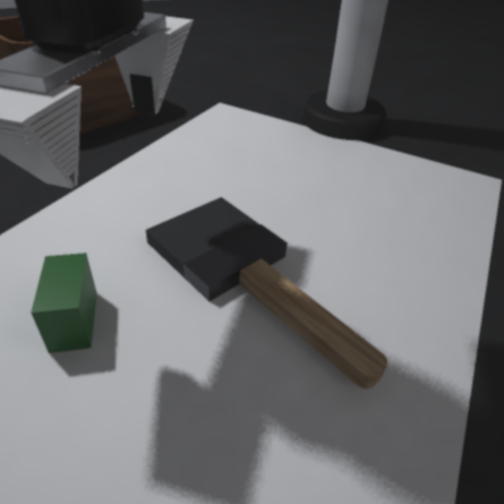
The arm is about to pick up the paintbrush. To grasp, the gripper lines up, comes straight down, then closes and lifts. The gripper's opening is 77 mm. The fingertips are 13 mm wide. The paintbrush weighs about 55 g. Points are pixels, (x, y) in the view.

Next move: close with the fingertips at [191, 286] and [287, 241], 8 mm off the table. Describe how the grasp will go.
It's held firmly, and lifts cleanly.
